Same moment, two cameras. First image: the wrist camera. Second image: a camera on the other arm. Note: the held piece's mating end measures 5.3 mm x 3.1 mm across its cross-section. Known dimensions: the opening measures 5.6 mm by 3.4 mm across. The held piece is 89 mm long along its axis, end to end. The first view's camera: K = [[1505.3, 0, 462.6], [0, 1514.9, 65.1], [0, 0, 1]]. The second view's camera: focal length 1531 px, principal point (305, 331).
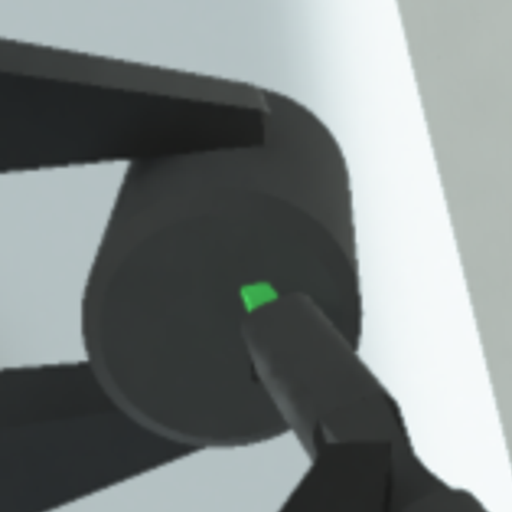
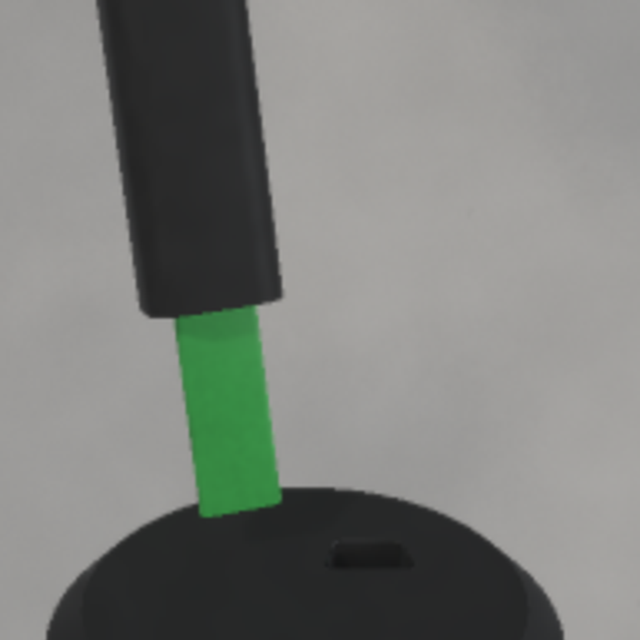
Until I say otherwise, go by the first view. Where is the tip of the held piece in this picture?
(260, 303)
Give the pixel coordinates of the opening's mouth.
(266, 359)
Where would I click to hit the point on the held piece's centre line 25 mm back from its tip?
(310, 372)
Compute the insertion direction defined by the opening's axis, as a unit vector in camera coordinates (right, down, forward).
[-0.10, -0.25, 0.96]
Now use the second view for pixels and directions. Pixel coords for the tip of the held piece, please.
(237, 505)
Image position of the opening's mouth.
(368, 554)
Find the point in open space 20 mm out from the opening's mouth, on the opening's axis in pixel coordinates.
(373, 264)
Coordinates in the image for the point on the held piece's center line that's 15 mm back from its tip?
(206, 273)
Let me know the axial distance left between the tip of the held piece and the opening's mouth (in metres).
0.0037
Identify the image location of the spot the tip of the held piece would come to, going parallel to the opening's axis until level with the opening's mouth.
(238, 554)
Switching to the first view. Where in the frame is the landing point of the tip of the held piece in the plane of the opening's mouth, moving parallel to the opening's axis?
(261, 290)
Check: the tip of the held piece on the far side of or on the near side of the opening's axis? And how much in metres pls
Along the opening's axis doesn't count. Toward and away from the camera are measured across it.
0.0083 m to the near side
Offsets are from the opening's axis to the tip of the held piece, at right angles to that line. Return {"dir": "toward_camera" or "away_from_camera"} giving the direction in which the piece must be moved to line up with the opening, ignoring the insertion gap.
{"dir": "away_from_camera"}
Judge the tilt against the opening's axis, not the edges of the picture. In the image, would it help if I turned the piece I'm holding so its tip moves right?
Yes
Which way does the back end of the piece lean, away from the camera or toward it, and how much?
Toward the camera, 8 degrees.
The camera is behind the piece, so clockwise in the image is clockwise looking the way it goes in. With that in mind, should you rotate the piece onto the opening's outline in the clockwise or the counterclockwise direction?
Rotate it in the clockwise direction.
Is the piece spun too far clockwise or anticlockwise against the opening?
anticlockwise
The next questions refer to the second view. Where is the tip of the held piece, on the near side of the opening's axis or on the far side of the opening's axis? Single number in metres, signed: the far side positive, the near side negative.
-0.0001
